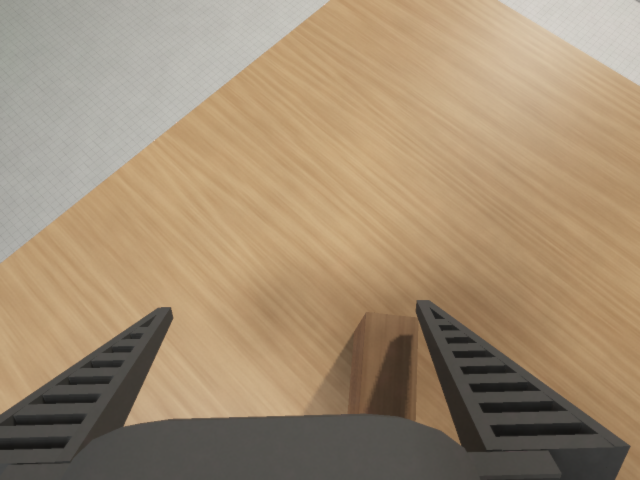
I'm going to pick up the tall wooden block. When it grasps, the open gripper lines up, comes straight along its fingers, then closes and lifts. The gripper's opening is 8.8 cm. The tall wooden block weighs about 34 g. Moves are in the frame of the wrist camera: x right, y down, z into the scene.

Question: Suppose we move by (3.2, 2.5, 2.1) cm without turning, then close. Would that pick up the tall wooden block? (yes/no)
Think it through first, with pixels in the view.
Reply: Open fingertips: (269, 364) and (482, 359)
Their height above the table: 4.1 cm
Way in: clear.
The fingers overlap it by 3.3 cm from their tips.
Width at the pads: 2.3 cm
Once gripped, the pads press on it head-on.
Weight: about 34 g
Center of mass: (377, 379)
The pads can hold that.
Answer: yes
